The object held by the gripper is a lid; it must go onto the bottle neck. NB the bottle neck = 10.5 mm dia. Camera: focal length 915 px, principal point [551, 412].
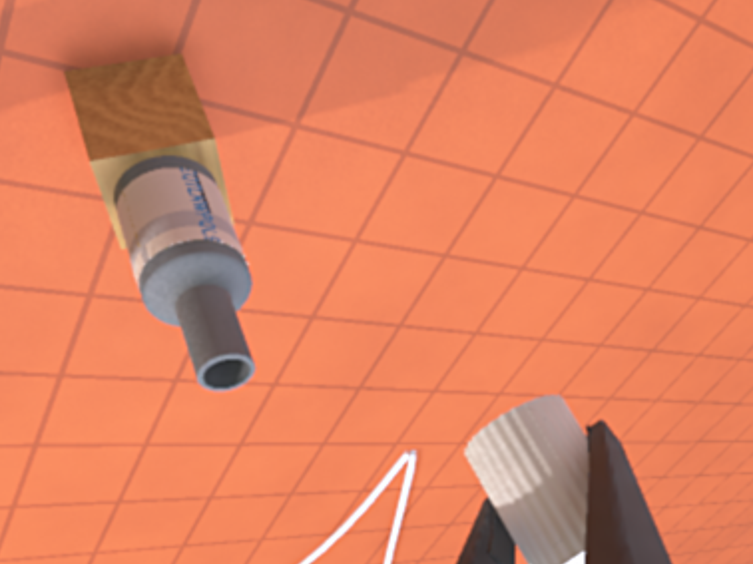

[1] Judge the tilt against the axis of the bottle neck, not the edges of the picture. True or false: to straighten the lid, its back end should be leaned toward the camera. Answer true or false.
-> true
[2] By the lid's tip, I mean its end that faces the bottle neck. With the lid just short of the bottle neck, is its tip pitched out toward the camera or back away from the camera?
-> Out toward the camera
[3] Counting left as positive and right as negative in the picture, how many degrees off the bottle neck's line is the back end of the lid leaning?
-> -5.2°
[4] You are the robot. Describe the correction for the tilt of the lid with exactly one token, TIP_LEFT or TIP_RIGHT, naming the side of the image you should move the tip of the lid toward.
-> TIP_RIGHT
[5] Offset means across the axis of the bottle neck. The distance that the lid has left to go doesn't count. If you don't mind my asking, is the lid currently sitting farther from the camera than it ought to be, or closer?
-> closer
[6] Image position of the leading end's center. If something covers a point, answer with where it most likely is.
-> [514, 427]
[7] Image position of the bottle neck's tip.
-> [226, 373]
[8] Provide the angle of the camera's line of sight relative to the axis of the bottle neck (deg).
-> 51.9
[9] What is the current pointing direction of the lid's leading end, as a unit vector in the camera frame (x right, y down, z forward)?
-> [-0.50, -0.82, 0.28]
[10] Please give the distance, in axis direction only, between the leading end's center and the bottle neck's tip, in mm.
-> 44
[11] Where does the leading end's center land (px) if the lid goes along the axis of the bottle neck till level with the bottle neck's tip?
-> [412, 228]
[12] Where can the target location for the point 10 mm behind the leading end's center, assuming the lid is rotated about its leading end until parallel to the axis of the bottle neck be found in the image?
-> [541, 480]
